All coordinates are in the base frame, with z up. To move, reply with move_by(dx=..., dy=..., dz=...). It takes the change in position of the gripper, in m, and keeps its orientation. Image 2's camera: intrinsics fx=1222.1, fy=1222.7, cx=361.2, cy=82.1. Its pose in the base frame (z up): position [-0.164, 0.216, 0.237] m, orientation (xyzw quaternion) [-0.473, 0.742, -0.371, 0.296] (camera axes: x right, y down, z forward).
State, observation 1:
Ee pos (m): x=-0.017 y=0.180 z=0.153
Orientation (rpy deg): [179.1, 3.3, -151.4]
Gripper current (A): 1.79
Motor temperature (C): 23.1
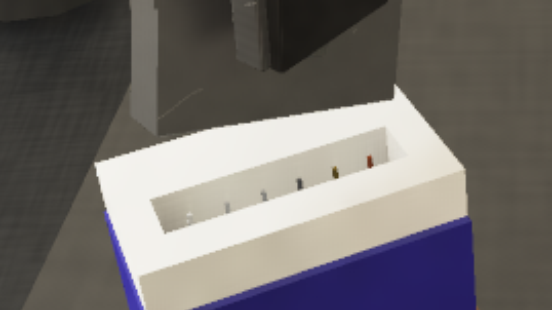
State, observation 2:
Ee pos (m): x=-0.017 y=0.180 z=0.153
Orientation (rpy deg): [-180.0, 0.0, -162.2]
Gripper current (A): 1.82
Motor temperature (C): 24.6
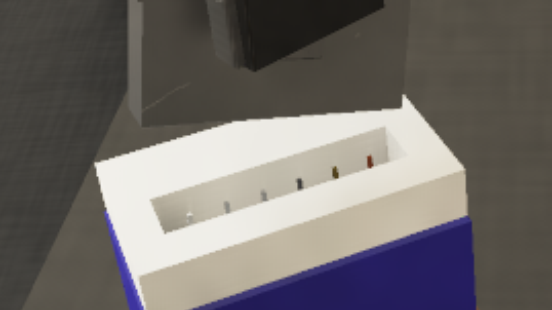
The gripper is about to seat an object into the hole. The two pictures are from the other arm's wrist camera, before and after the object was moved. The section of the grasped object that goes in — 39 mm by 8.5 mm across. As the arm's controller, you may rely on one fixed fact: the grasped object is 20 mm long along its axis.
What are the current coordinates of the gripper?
x=-0.017 y=0.180 z=0.153
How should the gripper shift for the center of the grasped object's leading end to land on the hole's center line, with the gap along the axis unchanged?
move_by(dx=0.005, dy=-0.001, dz=0.000)
